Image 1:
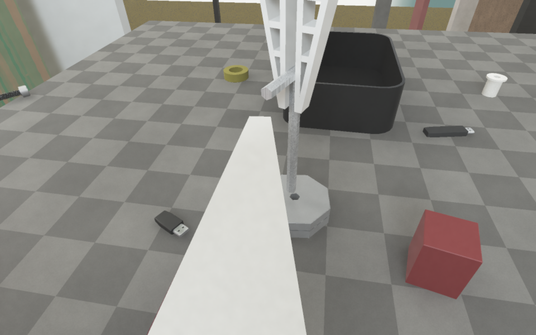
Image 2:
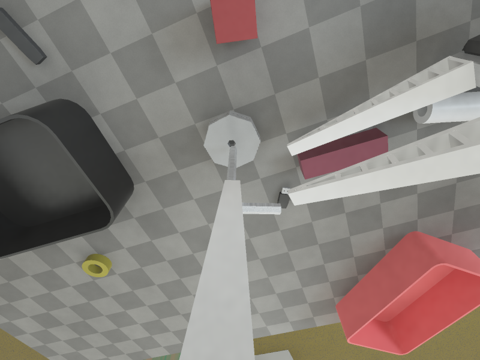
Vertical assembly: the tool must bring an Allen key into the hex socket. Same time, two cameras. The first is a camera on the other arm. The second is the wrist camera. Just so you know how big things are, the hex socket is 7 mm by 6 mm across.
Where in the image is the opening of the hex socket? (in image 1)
(294, 196)
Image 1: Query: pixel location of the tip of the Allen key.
(291, 190)
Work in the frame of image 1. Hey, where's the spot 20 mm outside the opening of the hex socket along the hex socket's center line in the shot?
(296, 173)
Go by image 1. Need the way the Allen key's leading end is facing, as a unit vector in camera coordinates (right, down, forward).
[0.01, 0.78, 0.63]
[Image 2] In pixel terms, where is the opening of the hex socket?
(231, 143)
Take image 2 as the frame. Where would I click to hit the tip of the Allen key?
(233, 148)
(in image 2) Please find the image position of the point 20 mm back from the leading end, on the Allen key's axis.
(232, 159)
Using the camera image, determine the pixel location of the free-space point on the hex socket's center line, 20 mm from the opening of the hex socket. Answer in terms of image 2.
(230, 153)
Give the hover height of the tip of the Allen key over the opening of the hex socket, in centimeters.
0.58
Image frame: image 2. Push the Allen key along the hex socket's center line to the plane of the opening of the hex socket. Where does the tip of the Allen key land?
(233, 146)
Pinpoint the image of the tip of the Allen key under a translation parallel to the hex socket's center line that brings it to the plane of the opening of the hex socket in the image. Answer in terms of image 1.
(290, 196)
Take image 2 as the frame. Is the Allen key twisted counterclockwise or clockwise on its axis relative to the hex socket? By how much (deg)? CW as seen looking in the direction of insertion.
Can't tell exactly from this view: somewhere between 20° clockwise and 13° counterclockwise. I'd look again from closer, or from another side.
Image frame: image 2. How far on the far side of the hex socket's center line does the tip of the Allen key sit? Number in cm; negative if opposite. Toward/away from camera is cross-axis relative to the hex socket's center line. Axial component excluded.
0.20
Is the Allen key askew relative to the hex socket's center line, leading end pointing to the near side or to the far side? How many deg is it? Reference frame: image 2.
0°
